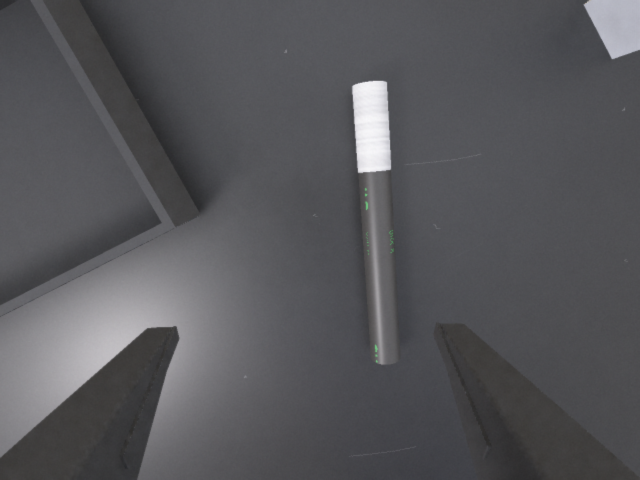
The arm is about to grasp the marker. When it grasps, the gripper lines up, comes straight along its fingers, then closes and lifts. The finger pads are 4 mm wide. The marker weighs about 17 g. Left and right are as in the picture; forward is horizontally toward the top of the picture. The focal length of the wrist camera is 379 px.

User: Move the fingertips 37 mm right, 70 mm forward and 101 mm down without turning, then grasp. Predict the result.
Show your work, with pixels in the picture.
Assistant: Open fingertips: (317, 100) and (449, 100)
Their height above the table: 9 mm
Way in: clear.
The fingers overlap it by 8 mm from their tips.
Width at the pads: 15 mm
Once gripped, the pads press on it about 5° from head-on.
Weight: about 17 g
Center of mass: (378, 229)
The pads can hold that.
Answer: It's held firmly, and lifts cleanly.

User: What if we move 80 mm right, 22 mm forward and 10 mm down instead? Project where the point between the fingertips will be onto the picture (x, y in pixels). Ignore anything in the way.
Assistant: (605, 233)

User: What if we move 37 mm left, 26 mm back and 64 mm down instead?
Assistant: (219, 324)

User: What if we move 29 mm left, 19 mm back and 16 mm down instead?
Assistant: (210, 368)

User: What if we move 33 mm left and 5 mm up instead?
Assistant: (163, 342)
